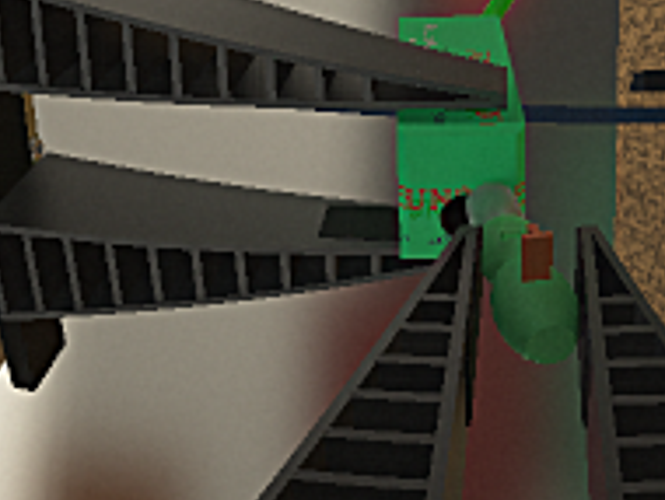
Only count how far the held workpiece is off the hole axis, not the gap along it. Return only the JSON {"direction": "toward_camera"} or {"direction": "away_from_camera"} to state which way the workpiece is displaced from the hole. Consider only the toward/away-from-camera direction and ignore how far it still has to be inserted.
{"direction": "toward_camera"}

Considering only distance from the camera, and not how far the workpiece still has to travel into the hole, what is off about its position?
It is too close to the camera

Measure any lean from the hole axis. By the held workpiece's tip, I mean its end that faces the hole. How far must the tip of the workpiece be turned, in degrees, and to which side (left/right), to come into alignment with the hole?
7 degrees, right

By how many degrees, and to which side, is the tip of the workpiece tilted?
7° to the left

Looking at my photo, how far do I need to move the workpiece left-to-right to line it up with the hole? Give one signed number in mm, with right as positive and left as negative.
-4.1 mm

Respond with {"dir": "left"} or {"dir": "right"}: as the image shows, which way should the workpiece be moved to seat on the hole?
{"dir": "left"}

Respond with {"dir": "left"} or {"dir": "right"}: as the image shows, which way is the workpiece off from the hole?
{"dir": "right"}
